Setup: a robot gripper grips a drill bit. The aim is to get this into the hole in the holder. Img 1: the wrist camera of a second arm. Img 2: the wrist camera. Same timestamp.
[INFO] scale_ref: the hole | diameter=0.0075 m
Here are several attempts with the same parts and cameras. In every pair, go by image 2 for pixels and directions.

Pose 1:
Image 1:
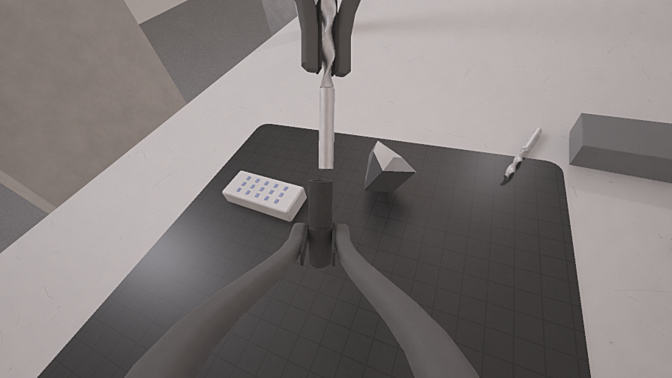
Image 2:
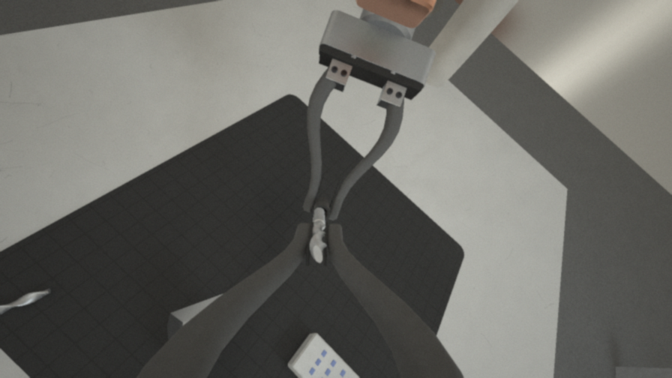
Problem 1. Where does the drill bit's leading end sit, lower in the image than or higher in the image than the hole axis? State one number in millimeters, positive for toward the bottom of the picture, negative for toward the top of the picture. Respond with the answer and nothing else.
-1.7
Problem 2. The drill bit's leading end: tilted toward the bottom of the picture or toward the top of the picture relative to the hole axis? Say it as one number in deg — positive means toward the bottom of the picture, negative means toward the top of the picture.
-0.1

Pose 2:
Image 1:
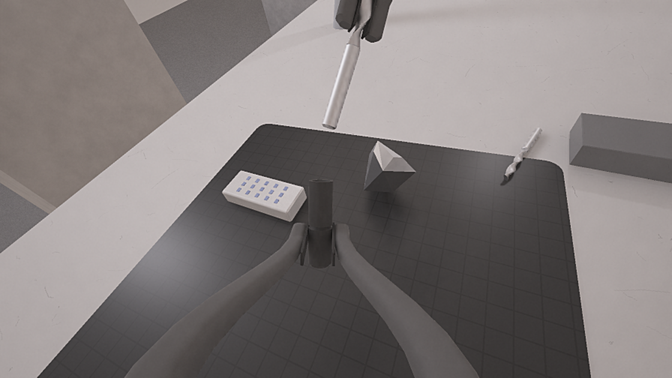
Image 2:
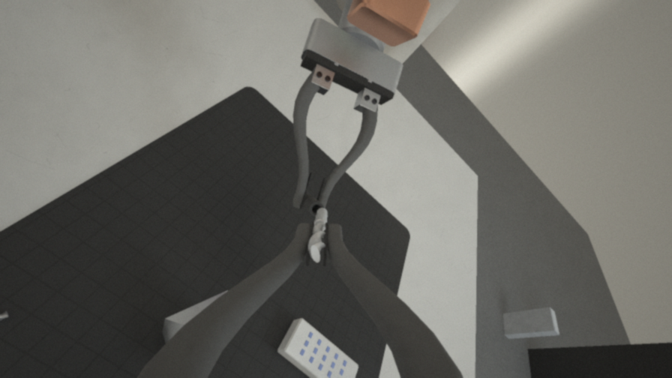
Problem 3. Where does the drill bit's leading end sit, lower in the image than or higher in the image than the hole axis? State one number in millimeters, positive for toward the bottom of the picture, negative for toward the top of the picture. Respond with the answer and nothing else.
-3.4
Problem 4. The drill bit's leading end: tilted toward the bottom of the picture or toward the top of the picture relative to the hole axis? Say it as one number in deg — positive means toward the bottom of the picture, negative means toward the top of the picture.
2.8

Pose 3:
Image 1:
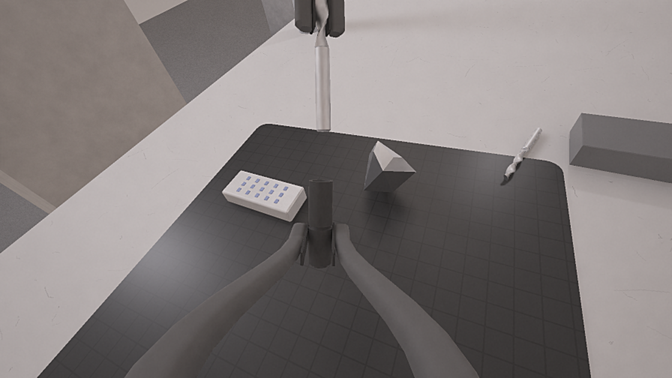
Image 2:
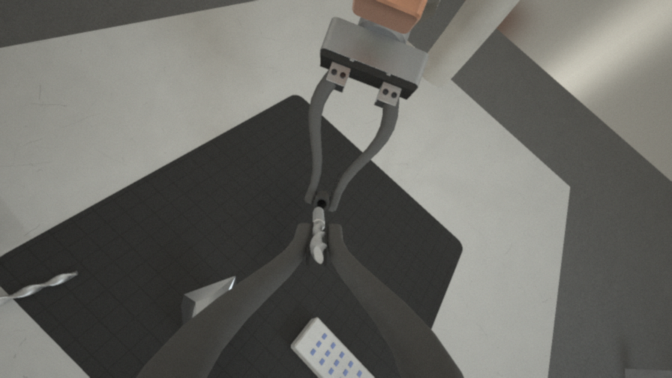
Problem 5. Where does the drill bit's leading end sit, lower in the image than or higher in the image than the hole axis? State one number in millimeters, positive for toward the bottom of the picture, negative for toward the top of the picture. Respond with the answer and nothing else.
1.6
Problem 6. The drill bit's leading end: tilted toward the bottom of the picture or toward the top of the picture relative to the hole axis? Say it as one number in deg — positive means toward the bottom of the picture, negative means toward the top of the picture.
-0.6

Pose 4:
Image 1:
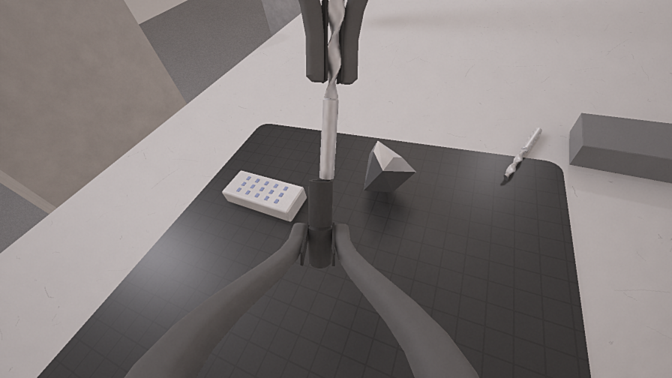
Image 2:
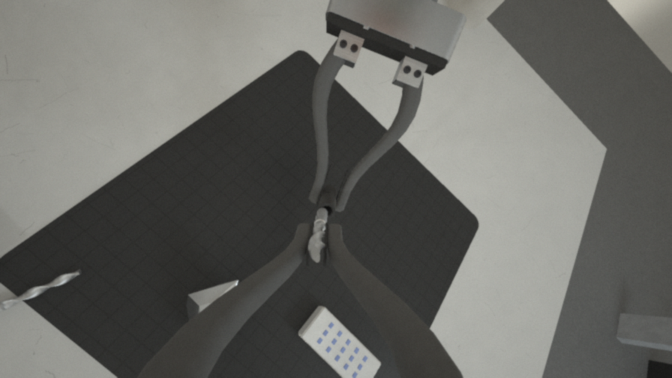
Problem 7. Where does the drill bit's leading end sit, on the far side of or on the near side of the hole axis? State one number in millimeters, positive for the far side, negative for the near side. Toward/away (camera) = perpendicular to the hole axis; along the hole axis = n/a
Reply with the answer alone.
1.5
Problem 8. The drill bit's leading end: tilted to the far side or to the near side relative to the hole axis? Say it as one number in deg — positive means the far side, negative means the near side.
12.4

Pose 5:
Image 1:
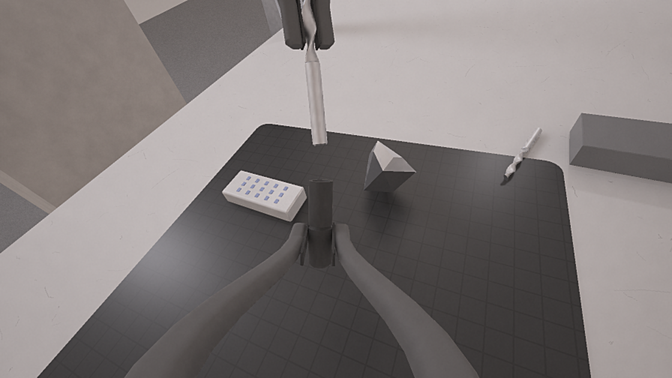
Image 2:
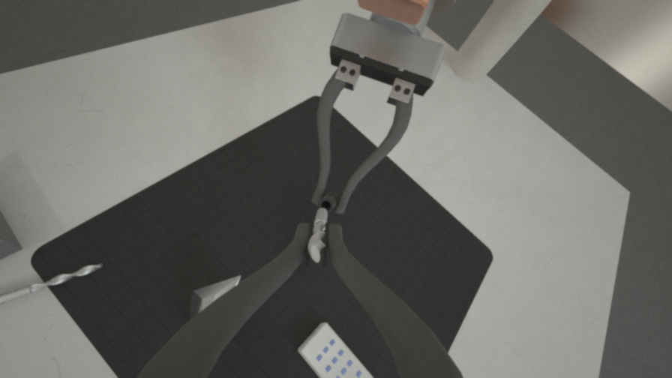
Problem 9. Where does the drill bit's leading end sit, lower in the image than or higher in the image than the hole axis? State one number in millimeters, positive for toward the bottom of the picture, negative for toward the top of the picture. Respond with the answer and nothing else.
2.2
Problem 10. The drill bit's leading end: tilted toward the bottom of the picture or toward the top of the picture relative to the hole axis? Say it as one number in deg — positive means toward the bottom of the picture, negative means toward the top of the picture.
-0.2

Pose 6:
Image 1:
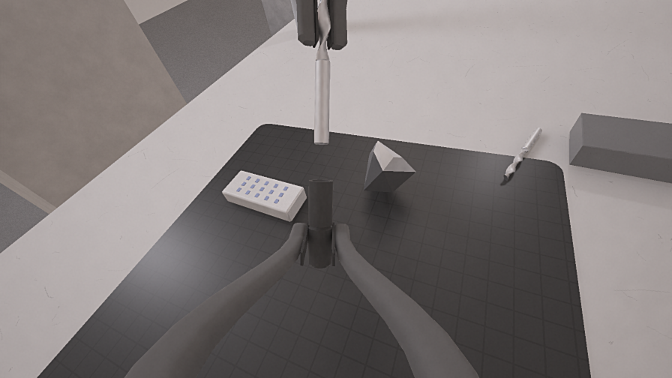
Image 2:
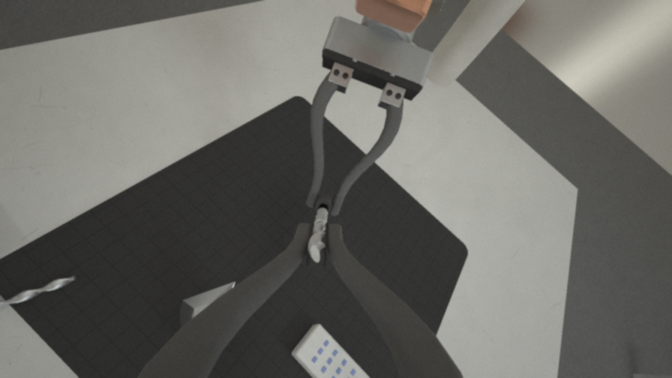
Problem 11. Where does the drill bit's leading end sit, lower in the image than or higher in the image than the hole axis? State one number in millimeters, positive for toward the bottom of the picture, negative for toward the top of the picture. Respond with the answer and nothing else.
0.0
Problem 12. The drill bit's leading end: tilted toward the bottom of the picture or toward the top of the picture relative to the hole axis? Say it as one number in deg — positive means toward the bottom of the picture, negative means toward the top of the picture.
0.0
